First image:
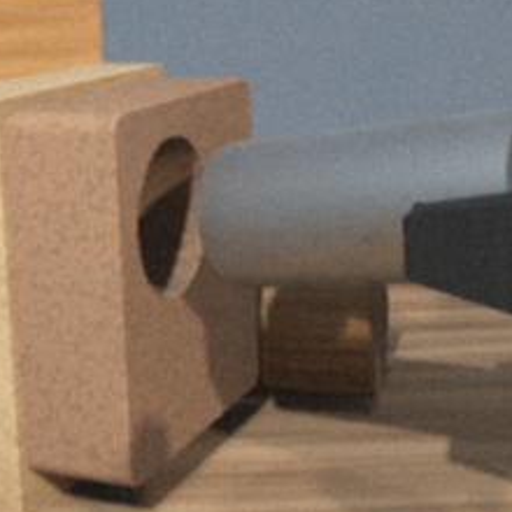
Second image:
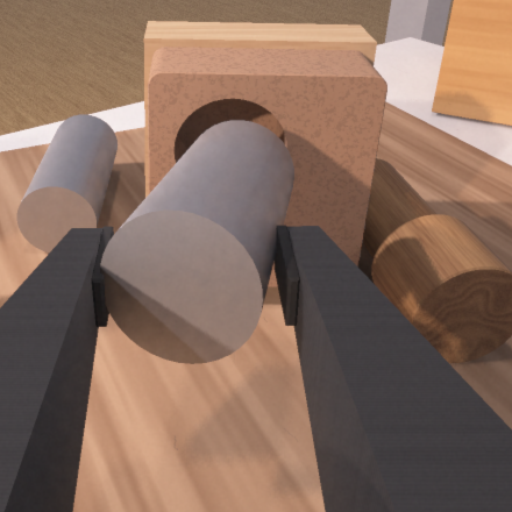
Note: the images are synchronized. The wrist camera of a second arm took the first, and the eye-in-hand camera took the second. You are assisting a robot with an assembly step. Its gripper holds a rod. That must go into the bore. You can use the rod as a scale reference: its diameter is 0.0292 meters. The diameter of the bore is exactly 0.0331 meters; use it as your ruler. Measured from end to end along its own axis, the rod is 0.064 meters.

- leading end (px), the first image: (244, 214)
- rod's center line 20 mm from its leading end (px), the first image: (327, 208)
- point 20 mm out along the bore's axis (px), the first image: (266, 222)
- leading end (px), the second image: (239, 172)
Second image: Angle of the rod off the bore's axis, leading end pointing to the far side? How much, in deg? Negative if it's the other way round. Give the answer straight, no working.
12
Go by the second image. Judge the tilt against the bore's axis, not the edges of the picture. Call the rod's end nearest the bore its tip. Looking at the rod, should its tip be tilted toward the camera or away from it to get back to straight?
toward
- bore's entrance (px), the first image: (174, 217)
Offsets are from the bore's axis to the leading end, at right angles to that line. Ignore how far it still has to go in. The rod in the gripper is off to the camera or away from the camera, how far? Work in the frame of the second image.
To the camera, 1 mm.
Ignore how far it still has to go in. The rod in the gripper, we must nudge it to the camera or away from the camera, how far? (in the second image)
Away from the camera, 1 mm.
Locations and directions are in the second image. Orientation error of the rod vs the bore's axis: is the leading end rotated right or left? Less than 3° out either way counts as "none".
right
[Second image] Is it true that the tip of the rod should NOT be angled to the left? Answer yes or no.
no
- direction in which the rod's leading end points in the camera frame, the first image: [-0.76, 0.09, 0.65]
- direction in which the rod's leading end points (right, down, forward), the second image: [0.26, -0.24, 0.94]
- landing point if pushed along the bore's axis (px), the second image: (236, 148)
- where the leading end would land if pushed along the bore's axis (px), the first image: (177, 211)
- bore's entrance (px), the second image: (230, 150)
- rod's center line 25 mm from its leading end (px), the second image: (221, 206)
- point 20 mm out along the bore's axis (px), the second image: (235, 185)
